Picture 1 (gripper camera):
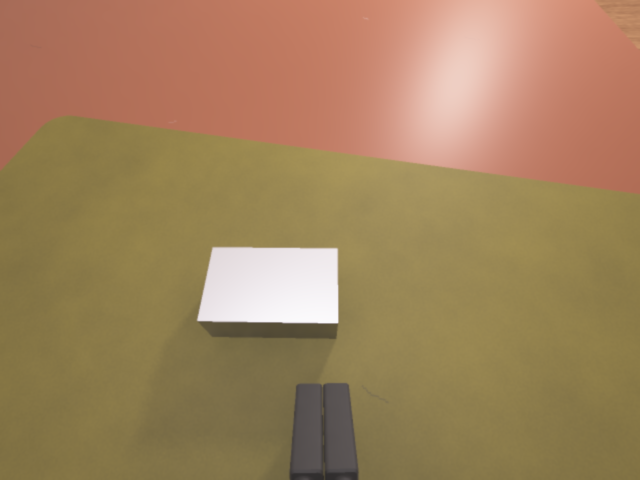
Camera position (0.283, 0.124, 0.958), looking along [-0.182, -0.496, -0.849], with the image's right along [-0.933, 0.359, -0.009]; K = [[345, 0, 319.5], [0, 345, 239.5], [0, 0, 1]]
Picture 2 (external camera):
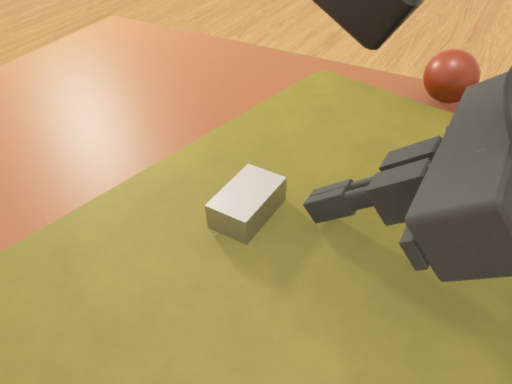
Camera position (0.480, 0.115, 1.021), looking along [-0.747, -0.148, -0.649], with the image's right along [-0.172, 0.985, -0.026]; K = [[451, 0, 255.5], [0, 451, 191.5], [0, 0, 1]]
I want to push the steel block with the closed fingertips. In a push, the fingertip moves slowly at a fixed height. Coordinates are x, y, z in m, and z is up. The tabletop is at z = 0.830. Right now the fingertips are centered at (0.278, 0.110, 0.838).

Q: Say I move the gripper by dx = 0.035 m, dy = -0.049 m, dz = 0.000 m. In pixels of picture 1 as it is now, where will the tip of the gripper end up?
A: (185, 301)

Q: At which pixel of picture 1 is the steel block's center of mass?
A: (274, 293)

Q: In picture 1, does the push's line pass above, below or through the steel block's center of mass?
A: Below it

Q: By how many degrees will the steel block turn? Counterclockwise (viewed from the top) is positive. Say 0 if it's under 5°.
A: -22
